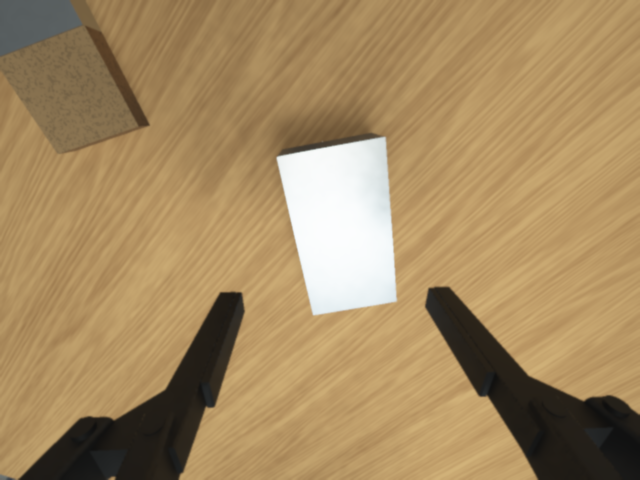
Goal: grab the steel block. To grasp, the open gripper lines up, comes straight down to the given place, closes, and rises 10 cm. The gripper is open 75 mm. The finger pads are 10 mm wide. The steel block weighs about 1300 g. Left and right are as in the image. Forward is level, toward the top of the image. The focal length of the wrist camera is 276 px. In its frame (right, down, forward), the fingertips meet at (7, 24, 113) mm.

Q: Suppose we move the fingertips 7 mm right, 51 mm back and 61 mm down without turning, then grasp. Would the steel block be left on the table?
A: Yes.

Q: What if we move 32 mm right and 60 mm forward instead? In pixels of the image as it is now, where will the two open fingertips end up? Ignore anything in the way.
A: (324, 146) and (551, 145)

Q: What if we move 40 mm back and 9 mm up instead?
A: (250, 389) and (419, 383)

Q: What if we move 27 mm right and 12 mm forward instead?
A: (310, 275) and (497, 270)

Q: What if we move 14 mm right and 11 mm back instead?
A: (280, 321) and (454, 316)
